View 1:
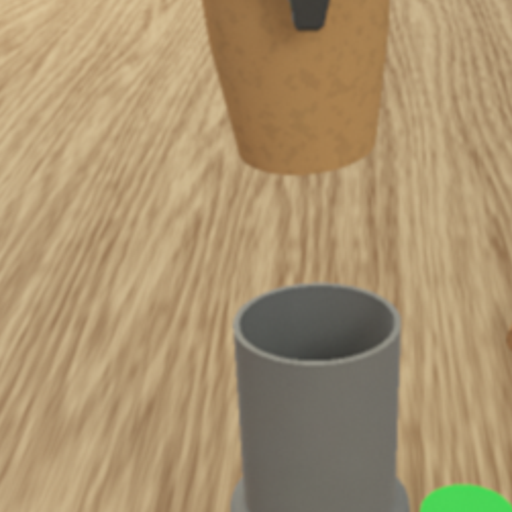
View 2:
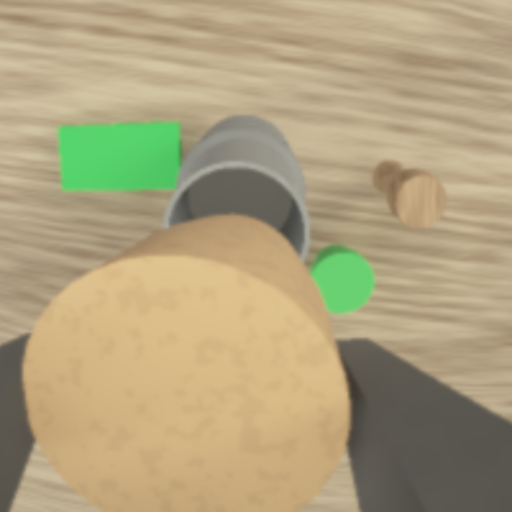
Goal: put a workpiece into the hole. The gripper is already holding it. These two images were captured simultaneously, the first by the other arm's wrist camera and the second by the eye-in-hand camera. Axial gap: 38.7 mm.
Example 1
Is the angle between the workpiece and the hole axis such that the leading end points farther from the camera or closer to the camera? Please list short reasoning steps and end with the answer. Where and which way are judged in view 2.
Leading end at (229, 288)
30 mm back along its center line: (200, 361)
If it were straight, that would be at (219, 375)
The difference has a component of 11.0 px closer to the camera
At about 6.95 px/mm, that's 11.0 / 6.95 = 1.6 mm
Its back end leans asin(1.6 / 30) = 3° that way, so its leading end points farther from the camera
Answer: farther

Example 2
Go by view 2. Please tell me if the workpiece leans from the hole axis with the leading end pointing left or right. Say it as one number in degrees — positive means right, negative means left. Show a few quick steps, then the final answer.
Leading end at (229, 288)
30 mm back along its center line: (200, 361)
If it were straight, that would be at (219, 375)
The difference has a component of 20.5 px left
At about 8.17 px/mm, that's 20.5 / 8.17 = 2.5 mm
Its back end leans asin(2.5 / 30) = 5° that way, so its leading end points right
Answer: 5
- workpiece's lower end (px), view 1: (306, 144)
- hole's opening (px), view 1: (316, 321)
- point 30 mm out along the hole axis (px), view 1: (314, 186)
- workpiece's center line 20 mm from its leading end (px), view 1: (298, 41)
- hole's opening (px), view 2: (236, 234)
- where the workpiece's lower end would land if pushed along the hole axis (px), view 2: (236, 229)
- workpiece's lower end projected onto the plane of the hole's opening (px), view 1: (310, 321)

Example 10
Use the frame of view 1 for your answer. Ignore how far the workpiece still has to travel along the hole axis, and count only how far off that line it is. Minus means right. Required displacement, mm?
-1.3 mm

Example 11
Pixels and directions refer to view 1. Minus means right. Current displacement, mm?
1.3 mm
